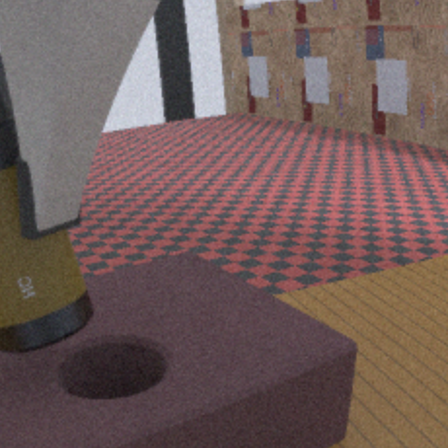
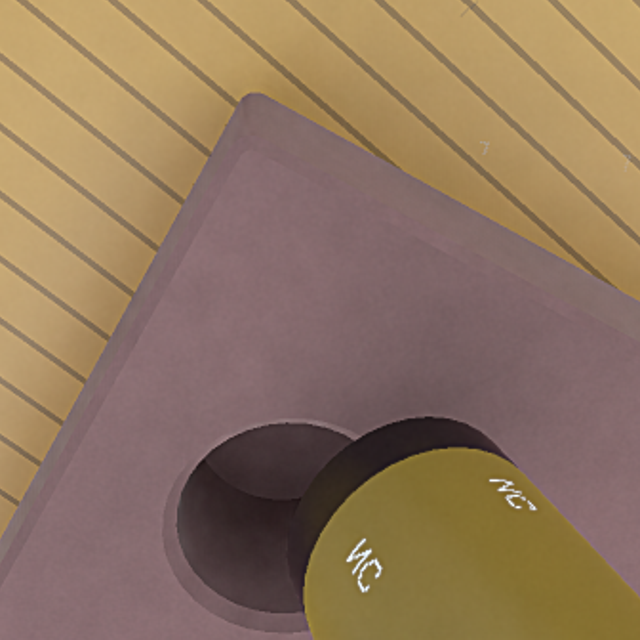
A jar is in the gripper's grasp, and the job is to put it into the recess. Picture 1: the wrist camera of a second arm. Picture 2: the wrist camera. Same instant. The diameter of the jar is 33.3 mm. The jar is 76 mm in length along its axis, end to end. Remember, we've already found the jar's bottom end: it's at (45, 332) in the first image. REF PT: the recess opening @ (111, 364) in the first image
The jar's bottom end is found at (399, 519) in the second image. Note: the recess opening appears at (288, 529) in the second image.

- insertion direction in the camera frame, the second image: [-0.05, -0.26, 0.96]
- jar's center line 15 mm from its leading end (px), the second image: (449, 597)
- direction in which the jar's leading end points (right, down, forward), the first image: [0.32, 0.93, 0.18]
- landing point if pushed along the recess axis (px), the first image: (51, 369)
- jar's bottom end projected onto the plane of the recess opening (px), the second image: (385, 460)
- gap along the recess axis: 13.7 mm
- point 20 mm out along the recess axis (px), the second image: (292, 631)

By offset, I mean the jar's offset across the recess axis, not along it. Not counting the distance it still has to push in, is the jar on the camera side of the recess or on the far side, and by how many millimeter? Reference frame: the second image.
On the camera side, 10.0 mm.
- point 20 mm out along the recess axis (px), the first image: (104, 308)
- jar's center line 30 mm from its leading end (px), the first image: (12, 241)

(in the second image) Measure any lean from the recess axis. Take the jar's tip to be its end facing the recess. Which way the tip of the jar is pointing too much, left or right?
It points too much to the left.

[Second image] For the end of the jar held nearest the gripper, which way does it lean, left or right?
right

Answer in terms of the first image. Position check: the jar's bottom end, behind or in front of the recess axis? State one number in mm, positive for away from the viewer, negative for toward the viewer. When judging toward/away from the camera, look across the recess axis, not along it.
1.8

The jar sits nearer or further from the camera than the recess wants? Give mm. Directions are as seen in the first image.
Further, 1.8 mm.
